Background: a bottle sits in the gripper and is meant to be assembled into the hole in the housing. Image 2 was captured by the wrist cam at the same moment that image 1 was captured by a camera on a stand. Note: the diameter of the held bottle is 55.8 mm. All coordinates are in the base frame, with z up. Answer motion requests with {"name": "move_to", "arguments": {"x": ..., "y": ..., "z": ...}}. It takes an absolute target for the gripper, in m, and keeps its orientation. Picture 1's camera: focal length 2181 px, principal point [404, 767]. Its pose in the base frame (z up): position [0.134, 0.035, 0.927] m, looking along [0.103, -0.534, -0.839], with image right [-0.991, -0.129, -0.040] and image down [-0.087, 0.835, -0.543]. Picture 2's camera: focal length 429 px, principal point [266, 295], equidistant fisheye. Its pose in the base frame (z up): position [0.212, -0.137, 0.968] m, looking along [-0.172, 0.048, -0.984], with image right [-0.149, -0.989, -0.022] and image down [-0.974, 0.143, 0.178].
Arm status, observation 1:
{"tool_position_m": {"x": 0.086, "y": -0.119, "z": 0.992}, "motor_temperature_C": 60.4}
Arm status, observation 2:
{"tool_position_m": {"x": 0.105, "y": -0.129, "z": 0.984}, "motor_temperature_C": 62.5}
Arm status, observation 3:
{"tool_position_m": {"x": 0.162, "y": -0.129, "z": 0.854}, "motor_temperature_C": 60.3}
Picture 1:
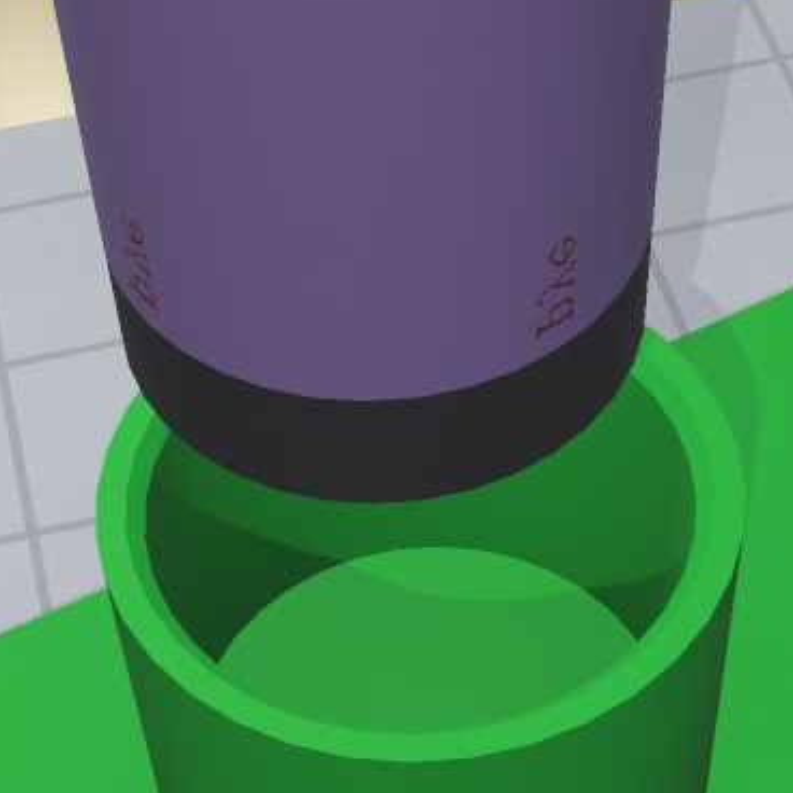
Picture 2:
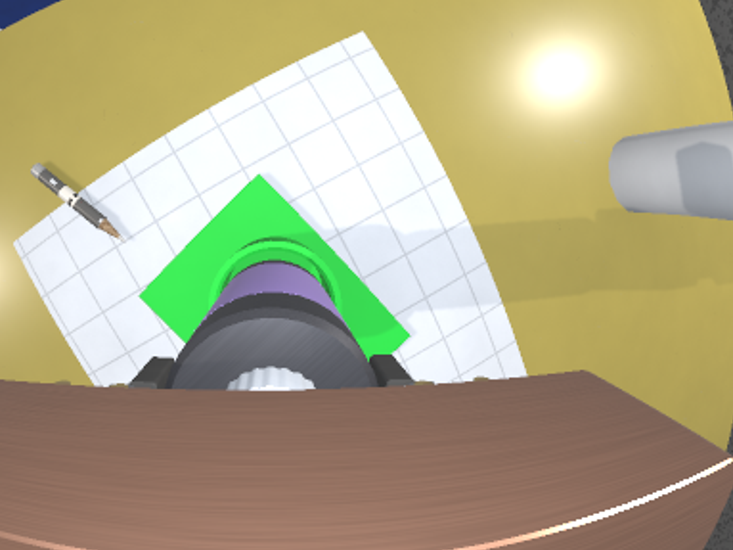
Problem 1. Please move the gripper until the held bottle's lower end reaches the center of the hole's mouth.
{"name": "move_to", "arguments": {"x": 0.159, "y": -0.129, "z": 0.825}}
